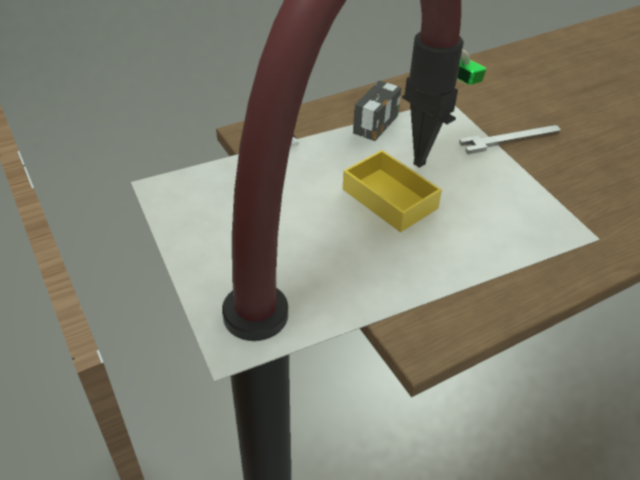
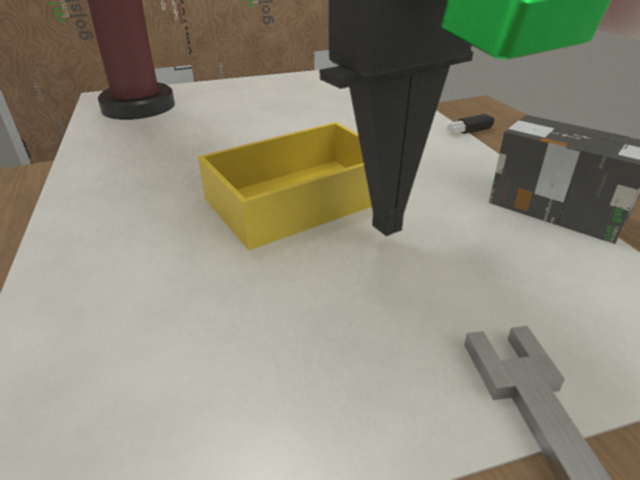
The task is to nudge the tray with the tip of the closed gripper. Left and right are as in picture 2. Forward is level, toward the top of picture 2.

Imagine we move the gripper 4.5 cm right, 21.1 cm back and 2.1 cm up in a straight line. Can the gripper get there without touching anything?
Yes
